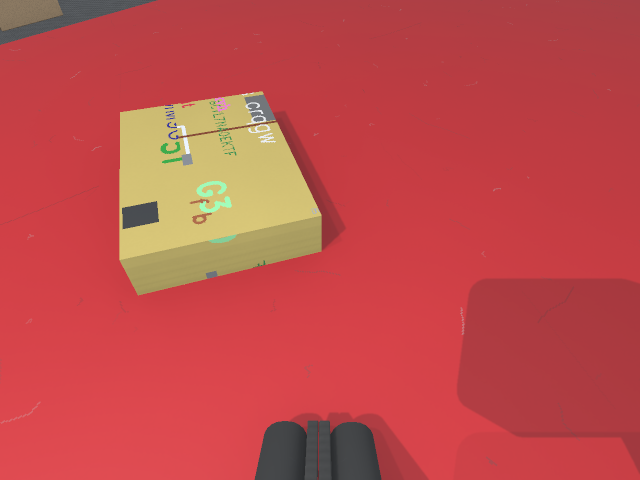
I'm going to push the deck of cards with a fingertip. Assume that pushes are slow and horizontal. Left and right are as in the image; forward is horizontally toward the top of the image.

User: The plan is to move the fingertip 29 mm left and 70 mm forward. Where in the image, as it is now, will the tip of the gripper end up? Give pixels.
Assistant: (235, 223)

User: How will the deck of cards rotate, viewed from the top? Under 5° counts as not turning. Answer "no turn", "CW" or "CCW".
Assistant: no turn
